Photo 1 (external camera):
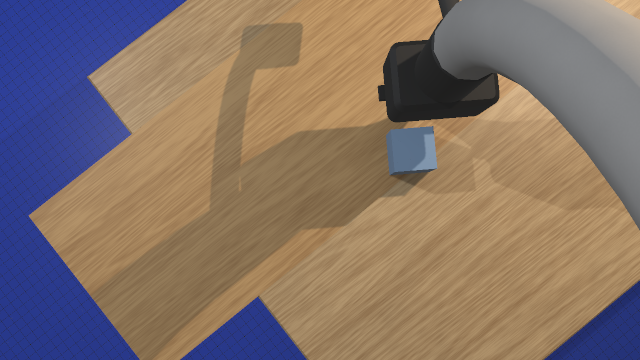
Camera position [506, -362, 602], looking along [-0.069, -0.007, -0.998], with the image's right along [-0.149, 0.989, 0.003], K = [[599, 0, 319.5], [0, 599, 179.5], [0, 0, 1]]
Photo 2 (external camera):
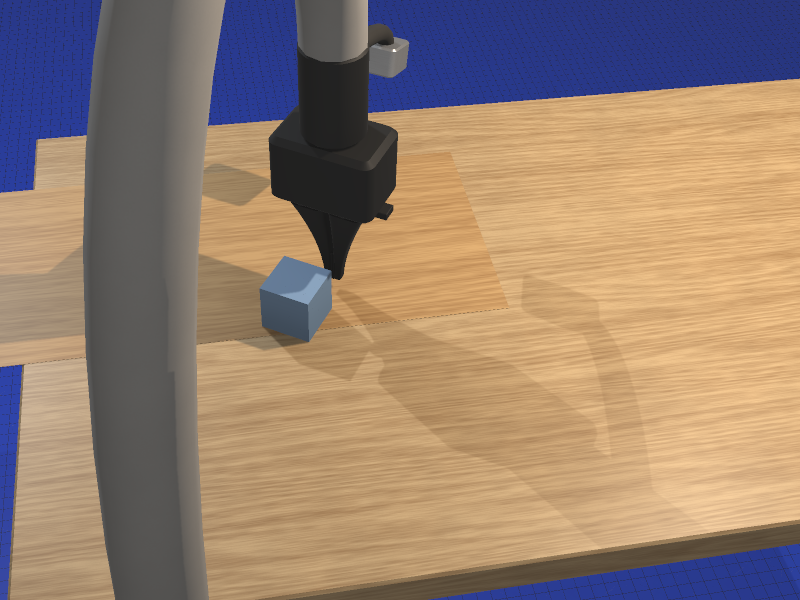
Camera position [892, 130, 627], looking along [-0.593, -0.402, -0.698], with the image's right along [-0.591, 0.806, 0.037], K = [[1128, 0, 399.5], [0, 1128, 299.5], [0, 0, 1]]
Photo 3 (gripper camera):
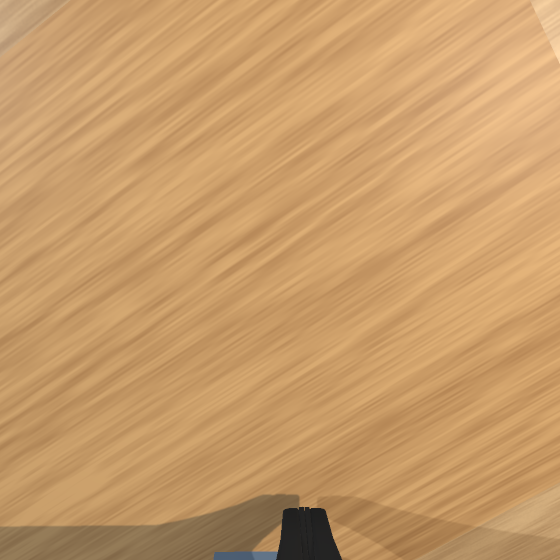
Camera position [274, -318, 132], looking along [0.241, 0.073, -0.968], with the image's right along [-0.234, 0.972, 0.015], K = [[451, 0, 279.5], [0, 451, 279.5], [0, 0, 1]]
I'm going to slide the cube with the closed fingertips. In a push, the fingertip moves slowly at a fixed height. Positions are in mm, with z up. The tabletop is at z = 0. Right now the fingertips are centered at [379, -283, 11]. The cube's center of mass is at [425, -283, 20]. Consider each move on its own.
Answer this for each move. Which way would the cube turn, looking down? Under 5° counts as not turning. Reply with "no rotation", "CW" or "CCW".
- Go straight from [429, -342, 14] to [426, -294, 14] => no rotation
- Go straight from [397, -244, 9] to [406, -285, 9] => CCW
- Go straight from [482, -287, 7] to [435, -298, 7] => CW
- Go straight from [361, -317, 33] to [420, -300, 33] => CCW
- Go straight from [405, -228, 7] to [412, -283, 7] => CCW
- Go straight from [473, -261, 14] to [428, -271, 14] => CCW
